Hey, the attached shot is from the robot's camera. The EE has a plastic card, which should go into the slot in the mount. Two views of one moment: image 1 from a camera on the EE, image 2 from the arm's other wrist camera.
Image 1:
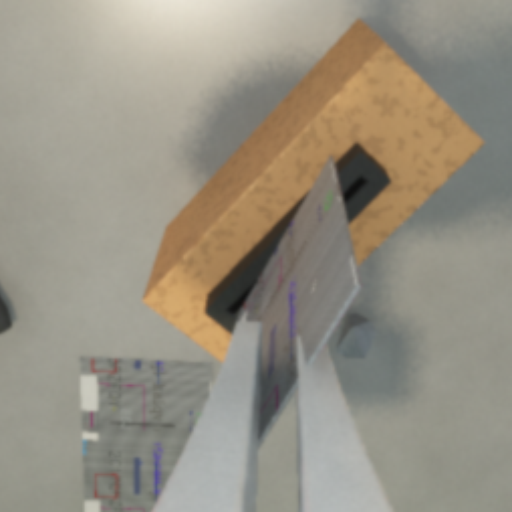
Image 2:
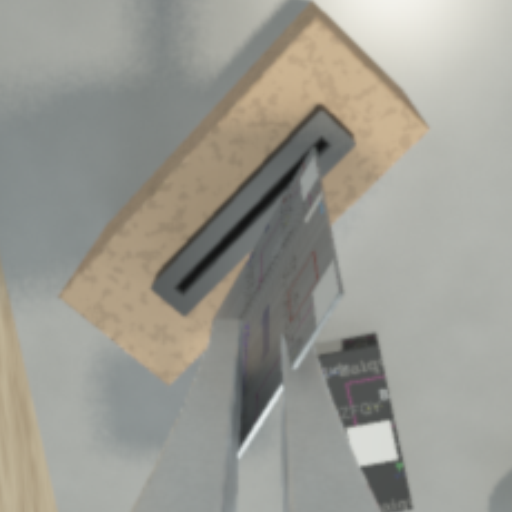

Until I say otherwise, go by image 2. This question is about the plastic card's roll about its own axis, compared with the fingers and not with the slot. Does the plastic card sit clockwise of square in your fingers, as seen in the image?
Yes
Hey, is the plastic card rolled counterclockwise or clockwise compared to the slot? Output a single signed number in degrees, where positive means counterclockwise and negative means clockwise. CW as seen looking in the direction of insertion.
14
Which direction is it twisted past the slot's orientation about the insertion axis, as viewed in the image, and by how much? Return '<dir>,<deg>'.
counterclockwise,14
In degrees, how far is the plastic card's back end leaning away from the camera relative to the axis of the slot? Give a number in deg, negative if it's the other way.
1
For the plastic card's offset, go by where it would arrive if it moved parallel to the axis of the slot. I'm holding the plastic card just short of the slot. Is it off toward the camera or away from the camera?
It's off away from the camera.
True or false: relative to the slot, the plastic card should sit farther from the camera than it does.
False
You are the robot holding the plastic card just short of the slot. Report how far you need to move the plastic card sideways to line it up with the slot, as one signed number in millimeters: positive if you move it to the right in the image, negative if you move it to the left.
-4 mm
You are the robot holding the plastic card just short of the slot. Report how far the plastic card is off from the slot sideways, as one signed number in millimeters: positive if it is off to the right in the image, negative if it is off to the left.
+4 mm
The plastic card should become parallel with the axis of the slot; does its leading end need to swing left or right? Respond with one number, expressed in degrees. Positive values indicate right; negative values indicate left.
2
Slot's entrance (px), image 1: [294, 248]
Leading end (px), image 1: [283, 238]
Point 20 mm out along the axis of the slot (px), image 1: [298, 278]
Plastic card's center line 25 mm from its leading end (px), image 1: [283, 273]
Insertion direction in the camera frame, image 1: [-0.04, -0.39, 0.92]
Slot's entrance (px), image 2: [249, 218]
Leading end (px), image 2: [262, 237]
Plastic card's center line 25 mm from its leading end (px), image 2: [260, 276]
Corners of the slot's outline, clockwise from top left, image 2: [321, 138], [327, 145], [183, 293], [176, 287]
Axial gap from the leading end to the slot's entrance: 2 mm
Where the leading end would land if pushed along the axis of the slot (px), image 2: [262, 234]
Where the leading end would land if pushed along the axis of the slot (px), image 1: [283, 235]
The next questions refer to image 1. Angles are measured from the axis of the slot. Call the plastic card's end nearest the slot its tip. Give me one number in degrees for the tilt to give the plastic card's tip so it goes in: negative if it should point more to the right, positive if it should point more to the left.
+2°
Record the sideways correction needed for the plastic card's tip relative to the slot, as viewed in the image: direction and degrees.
Left, 2°
